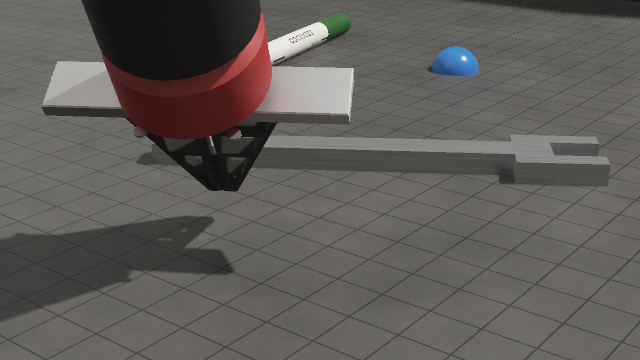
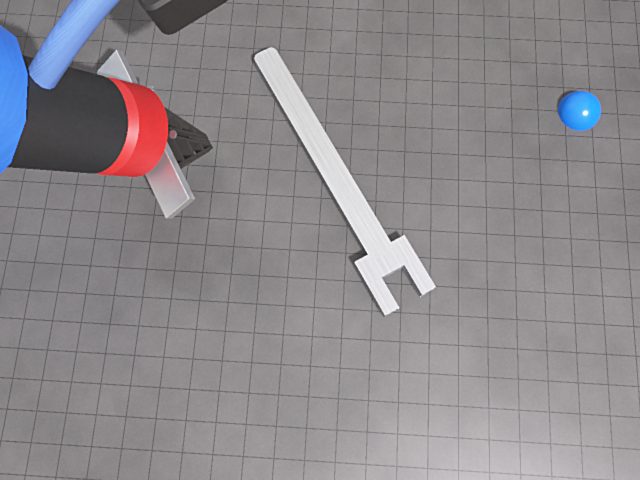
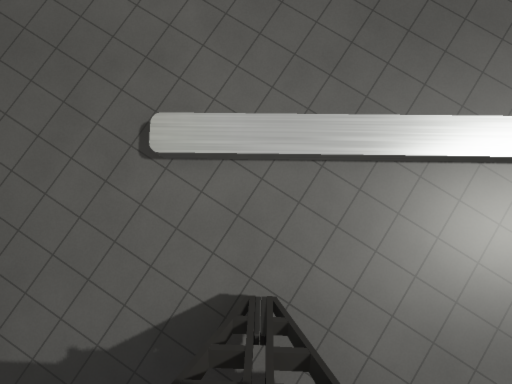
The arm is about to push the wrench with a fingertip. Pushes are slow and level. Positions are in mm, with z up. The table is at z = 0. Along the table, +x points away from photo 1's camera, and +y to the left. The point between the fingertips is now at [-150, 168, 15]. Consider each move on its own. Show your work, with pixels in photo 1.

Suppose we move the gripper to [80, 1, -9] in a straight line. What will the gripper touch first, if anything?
Path of the gripper's tip: [224, 186] to [511, 88]
Height above the table: 15 mm to -9 mm
After 69 mm, a finger hits the wrench at [311, 149].
Answer: The wrench

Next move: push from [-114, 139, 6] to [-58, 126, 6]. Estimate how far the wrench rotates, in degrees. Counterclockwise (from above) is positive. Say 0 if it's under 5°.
Center of mass: [393, 154]
Path: [296, 173] to [323, 134]
Looking along the push, its line passes 40 mm left of the center of mass.
Pushing on the left turns it clockwise.
Answer: -19
